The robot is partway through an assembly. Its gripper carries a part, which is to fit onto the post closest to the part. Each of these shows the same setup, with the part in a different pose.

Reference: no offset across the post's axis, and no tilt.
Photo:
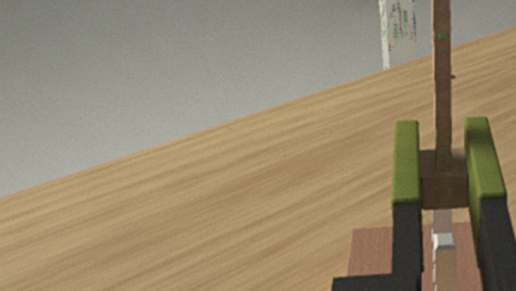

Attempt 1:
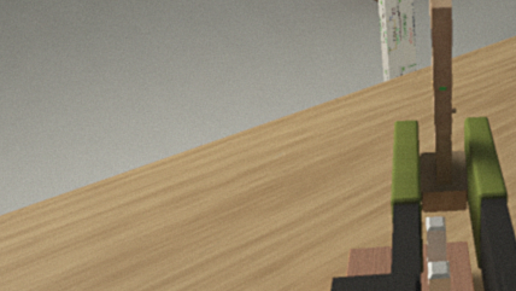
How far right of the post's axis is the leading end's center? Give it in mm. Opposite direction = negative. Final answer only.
2.0
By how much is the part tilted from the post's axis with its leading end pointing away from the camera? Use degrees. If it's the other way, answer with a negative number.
20
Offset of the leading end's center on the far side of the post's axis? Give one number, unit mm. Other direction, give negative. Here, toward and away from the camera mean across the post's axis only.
4.4
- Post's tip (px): (439, 267)

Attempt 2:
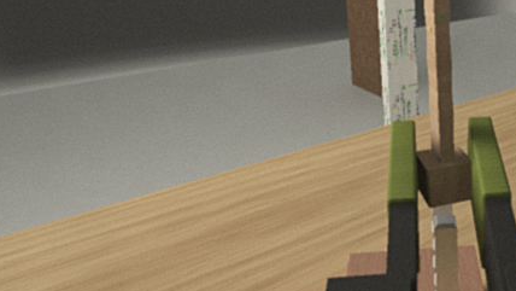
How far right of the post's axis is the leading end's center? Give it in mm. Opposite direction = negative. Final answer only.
0.2
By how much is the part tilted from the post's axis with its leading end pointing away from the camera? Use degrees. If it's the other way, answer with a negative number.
0
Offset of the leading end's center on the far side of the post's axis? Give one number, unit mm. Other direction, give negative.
-1.8
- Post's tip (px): (444, 219)

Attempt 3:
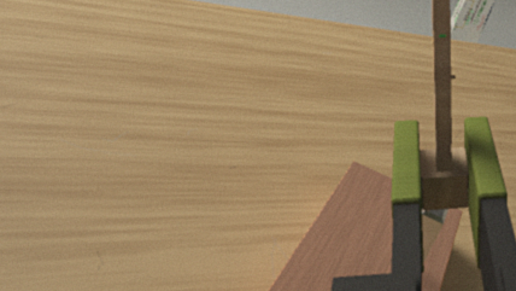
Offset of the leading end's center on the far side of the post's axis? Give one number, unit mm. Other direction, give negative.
0.2
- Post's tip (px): (436, 209)

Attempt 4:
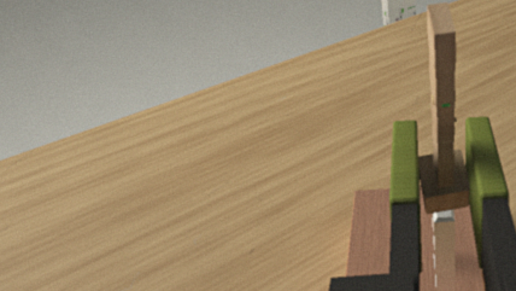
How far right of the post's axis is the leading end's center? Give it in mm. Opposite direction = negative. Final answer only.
0.1
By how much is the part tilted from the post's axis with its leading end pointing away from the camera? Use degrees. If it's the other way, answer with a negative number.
19
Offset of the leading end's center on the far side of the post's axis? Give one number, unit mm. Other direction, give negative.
-3.6
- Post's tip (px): (443, 211)

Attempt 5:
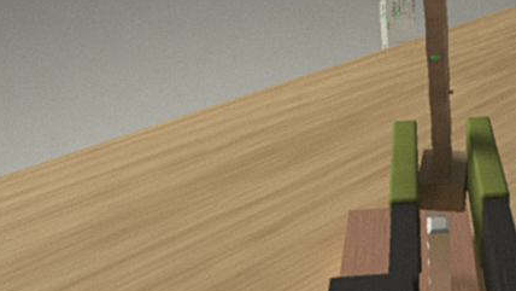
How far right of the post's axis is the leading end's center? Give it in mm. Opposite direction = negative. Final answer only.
2.0
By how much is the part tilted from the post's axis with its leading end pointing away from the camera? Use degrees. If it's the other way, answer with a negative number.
7
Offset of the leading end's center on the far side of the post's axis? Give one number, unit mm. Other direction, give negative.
-0.1
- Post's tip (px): (438, 223)

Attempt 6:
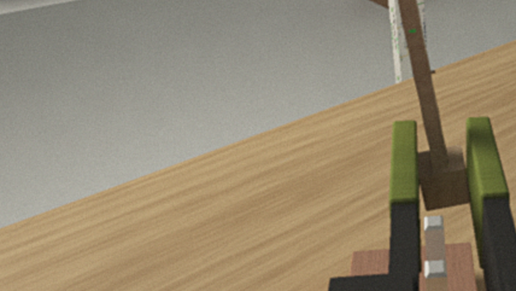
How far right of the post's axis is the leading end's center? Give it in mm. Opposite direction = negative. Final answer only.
4.9
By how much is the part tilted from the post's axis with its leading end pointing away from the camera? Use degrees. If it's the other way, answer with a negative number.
-3
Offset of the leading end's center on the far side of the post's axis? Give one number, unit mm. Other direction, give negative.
0.4
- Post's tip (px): (435, 266)
